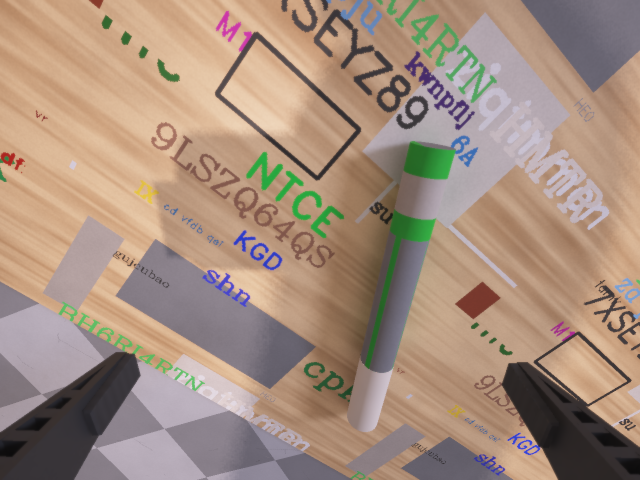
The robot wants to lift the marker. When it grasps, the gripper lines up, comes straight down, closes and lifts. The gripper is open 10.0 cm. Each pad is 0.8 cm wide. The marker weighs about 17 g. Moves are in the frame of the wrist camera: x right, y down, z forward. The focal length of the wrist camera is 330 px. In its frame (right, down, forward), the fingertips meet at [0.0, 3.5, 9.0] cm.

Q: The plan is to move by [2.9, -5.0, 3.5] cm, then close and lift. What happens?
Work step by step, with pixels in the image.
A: Open fingertips: [264, 197] and [529, 202]
Their height above the table: 0.8 cm
Way in: clear.
The fingers overlap it by 0.8 cm from their tips.
Width at the pads: 1.5 cm
Once gripped, the pads press on it about 5° from head-on.
Weight: about 17 g
Center of mass: [390, 308], 5.0 cm horizontally from the middle of where it's gripped
The pads can hold that.
Answer: It's held firmly, and lifts cleanly.
